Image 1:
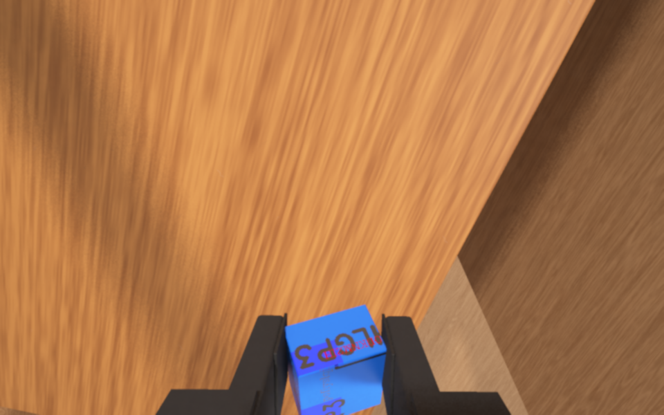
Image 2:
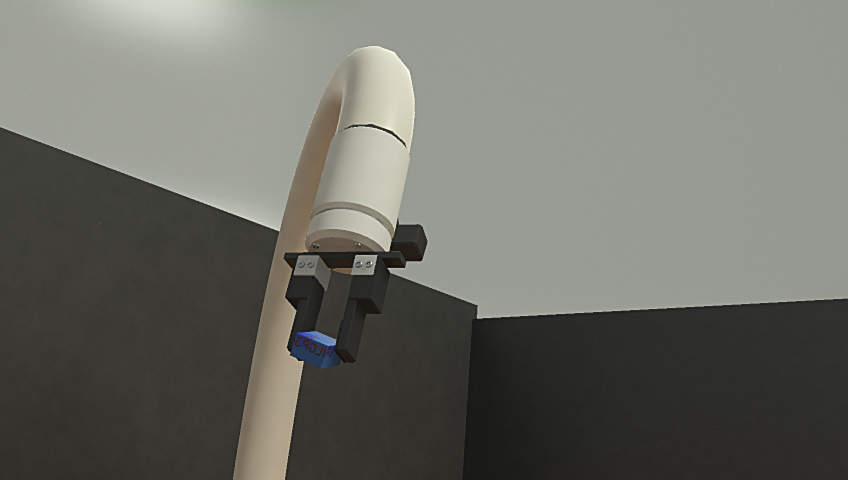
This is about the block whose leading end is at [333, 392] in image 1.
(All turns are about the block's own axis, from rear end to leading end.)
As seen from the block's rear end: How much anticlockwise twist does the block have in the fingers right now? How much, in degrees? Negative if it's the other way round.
19
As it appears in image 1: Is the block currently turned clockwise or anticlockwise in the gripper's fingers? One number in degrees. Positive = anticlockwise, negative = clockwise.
19
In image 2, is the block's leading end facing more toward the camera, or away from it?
toward
